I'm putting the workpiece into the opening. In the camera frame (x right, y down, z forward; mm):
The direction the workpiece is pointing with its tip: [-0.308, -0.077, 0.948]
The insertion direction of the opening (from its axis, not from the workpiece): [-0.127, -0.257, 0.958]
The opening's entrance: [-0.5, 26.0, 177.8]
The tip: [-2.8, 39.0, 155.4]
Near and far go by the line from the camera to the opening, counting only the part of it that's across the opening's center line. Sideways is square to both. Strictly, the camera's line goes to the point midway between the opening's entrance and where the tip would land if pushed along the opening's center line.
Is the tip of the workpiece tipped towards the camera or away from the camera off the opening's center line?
away

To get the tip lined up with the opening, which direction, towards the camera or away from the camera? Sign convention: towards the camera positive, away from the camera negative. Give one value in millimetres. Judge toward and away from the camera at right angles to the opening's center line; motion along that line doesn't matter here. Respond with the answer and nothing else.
+5.2

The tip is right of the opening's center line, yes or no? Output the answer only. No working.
no

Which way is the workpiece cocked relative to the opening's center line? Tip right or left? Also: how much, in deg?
13 degrees left
